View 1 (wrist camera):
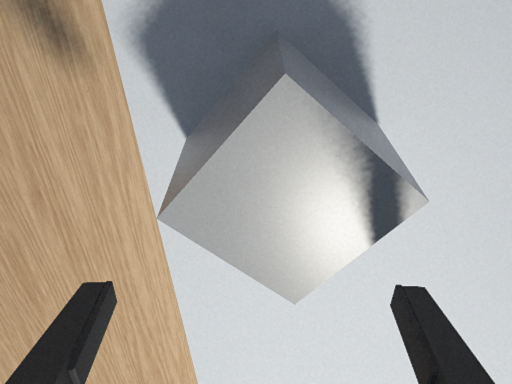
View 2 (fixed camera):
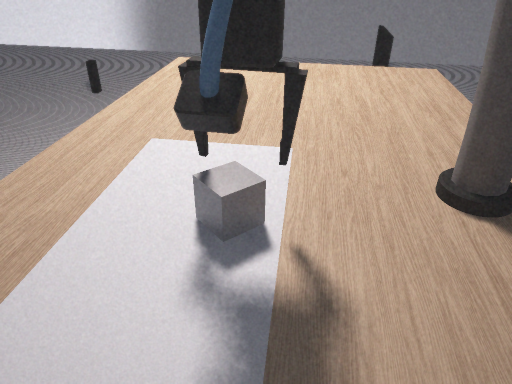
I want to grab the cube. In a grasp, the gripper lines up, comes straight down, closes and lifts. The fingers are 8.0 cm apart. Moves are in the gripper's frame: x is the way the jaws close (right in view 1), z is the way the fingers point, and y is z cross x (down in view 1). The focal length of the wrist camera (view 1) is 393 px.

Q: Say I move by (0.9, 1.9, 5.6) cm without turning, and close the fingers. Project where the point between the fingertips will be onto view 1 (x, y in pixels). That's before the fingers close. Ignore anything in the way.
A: (276, 227)

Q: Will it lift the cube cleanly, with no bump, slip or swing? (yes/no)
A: no
